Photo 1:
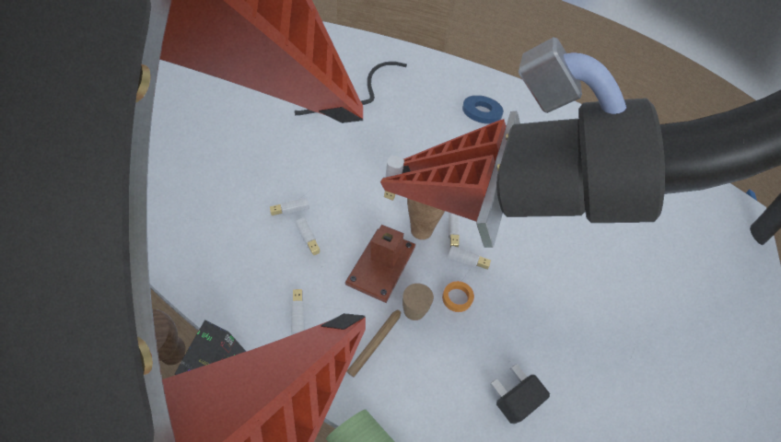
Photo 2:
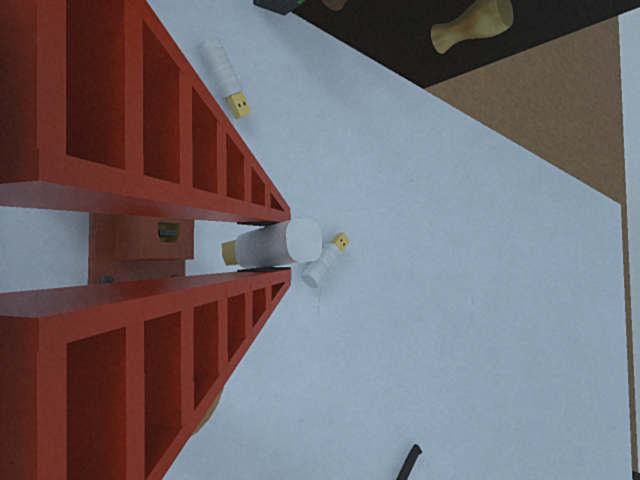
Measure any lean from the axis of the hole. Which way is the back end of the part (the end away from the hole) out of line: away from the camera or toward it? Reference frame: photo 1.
Toward it
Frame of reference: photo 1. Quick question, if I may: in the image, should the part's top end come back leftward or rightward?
It should come back 3° leftward.
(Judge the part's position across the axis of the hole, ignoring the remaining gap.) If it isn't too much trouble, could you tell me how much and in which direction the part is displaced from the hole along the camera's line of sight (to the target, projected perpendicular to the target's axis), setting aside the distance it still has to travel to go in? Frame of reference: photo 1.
11.0 mm away from the camera
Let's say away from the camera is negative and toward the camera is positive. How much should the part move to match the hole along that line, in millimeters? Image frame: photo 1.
+11.0 mm
